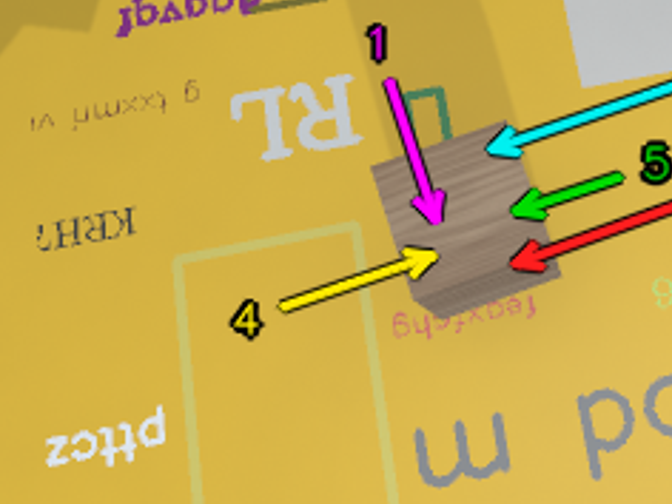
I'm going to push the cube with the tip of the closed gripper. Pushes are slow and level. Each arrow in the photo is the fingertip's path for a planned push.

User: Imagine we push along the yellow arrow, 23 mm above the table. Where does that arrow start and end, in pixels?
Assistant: From [283, 306] to [431, 256]

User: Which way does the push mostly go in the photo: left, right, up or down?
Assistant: right

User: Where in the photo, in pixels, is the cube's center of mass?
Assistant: [472, 225]

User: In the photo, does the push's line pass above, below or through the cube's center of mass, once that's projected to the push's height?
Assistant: Below it

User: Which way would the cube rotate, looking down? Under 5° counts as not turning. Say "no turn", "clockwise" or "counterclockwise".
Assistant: counterclockwise
